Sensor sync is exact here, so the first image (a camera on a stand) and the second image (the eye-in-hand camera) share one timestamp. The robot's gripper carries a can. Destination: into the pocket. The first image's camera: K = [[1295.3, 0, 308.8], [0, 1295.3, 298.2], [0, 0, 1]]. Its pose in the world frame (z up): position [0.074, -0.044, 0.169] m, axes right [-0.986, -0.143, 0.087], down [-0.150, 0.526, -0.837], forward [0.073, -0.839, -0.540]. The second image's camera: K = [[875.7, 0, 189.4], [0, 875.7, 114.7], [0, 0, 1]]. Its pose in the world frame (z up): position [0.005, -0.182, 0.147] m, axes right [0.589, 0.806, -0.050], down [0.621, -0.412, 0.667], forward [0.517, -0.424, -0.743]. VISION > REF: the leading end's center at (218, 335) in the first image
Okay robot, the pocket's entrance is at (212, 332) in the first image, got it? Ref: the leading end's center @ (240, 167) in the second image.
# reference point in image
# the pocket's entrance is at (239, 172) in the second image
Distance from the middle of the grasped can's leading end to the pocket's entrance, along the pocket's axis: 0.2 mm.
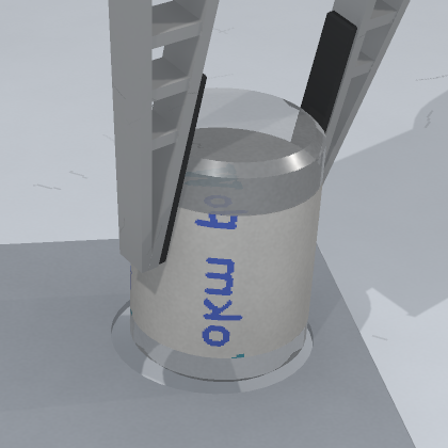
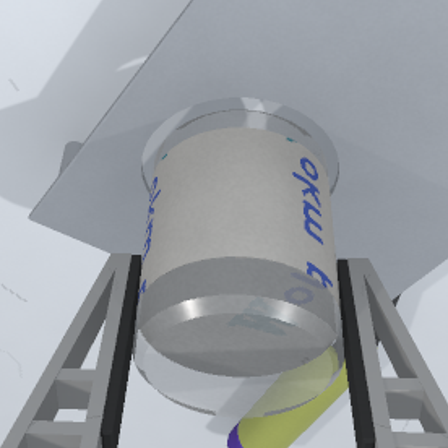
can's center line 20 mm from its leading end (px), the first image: (223, 249)
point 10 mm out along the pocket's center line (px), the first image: (215, 290)
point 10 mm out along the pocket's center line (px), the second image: (239, 208)
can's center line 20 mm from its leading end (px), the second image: (239, 243)
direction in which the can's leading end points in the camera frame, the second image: [0.05, -0.67, 0.74]
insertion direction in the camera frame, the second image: [0.05, -0.67, 0.74]
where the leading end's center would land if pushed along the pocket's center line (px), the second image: (240, 166)
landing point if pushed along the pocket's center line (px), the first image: (218, 336)

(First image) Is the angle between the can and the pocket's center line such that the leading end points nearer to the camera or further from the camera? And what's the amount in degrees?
nearer, 0.1°

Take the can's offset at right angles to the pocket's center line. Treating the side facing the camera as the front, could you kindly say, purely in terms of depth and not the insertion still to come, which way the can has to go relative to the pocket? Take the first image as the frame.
Toward the back

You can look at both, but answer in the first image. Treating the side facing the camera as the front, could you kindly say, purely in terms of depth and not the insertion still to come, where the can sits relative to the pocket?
In front of it

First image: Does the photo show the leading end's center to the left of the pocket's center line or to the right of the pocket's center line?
right

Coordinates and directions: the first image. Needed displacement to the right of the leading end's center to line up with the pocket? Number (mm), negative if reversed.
-1

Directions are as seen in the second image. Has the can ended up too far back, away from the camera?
No

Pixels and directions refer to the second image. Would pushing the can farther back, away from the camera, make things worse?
No
